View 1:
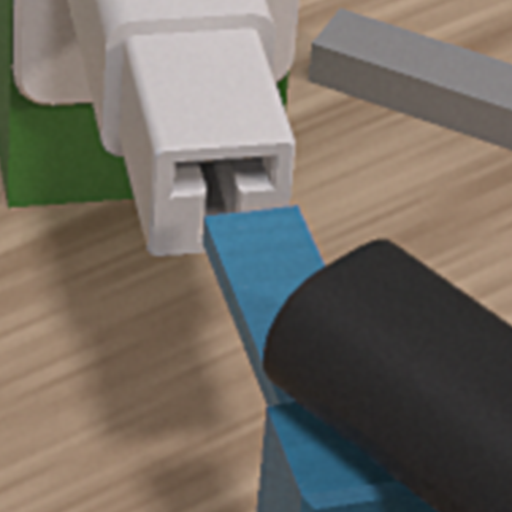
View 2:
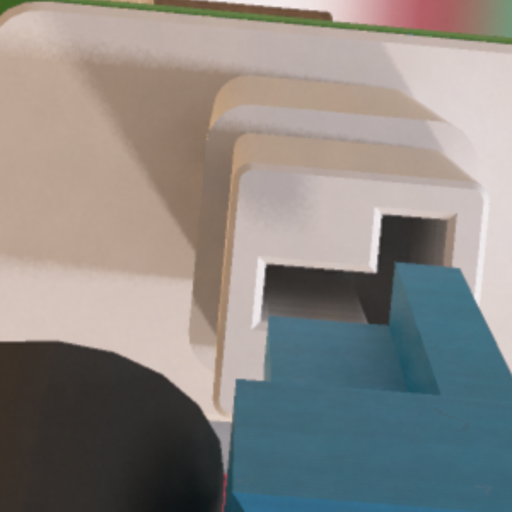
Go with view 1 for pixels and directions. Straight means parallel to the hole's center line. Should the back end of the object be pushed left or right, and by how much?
Left, 4°
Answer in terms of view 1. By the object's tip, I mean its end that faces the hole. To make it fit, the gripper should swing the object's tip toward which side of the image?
Right
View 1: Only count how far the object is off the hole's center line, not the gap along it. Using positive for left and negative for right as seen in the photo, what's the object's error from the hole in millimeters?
-1.2 mm
